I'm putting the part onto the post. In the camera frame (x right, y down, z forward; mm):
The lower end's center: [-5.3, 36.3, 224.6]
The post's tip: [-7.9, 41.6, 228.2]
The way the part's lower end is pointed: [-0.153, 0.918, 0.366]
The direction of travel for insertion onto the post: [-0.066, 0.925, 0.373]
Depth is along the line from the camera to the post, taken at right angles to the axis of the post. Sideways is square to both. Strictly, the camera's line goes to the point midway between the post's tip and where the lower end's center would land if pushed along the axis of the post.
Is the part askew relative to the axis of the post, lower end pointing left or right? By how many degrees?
5.0° left
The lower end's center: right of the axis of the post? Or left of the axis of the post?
Right
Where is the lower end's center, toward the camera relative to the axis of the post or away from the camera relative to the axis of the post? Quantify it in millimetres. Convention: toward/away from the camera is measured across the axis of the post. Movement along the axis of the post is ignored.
1.3 mm toward
